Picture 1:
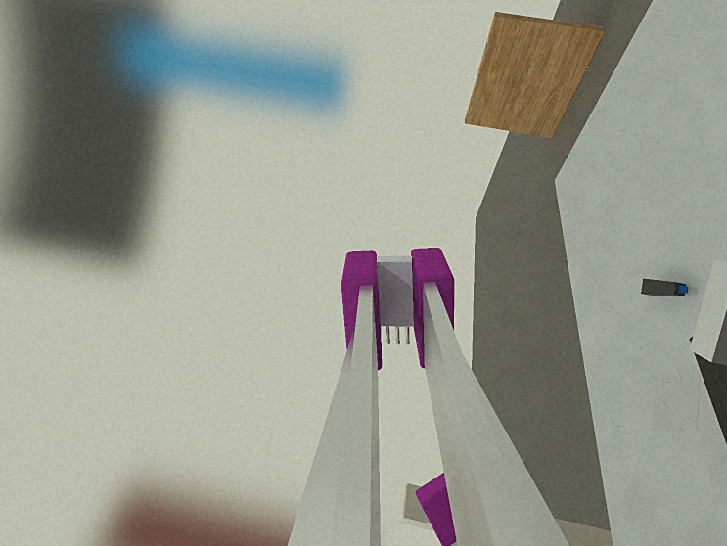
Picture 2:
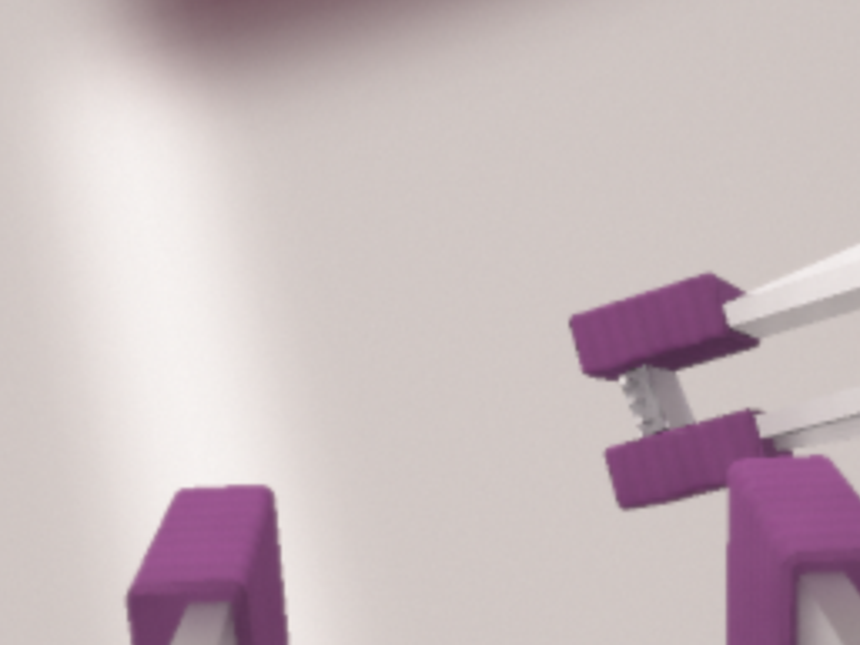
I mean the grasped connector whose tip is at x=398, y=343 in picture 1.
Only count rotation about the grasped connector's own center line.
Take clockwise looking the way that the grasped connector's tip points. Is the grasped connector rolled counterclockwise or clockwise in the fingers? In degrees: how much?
6° clockwise

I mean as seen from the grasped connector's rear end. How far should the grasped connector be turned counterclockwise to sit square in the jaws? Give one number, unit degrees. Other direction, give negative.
6
